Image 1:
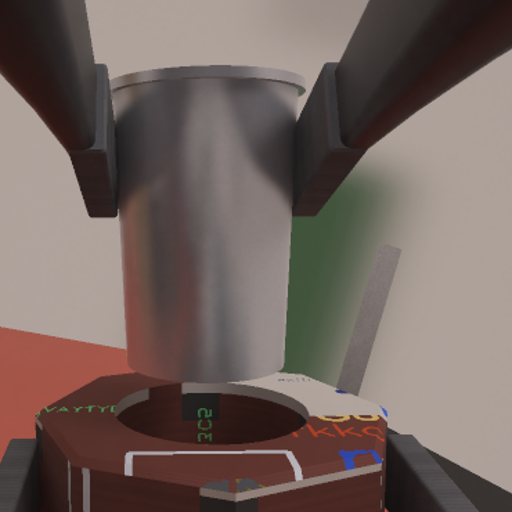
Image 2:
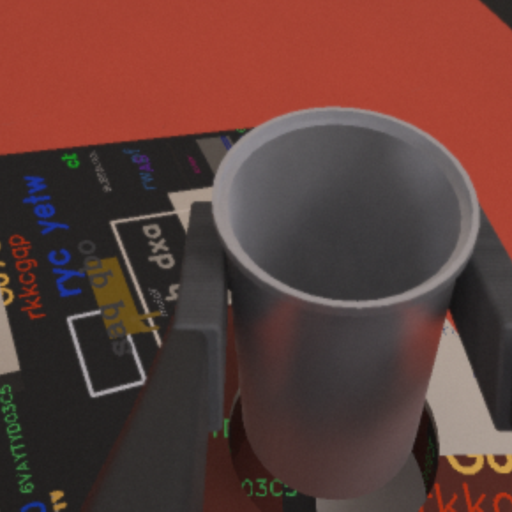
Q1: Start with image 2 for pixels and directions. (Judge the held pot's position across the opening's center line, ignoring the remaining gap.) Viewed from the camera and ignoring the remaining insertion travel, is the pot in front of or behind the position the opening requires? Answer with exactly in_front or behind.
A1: in_front
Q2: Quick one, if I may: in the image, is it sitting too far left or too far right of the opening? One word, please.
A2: left
